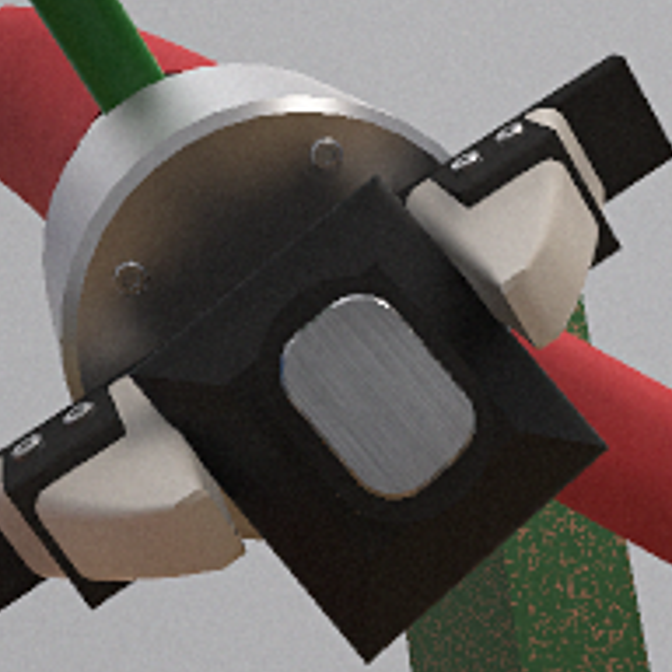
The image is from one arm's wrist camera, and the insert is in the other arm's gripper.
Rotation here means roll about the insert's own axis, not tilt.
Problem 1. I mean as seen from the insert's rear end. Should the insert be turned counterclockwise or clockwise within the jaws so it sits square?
counterclockwise

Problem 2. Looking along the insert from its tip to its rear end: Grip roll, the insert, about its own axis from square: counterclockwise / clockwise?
counterclockwise

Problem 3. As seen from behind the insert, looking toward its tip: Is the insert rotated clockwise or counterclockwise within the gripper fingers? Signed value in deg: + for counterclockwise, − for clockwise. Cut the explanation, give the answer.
-6
